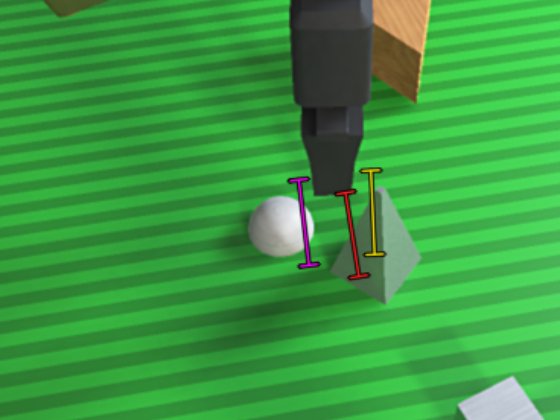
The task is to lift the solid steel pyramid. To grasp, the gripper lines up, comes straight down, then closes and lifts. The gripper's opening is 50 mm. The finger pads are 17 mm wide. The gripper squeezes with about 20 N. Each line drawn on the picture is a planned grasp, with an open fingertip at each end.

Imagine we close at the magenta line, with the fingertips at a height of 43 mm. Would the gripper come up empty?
Yes.
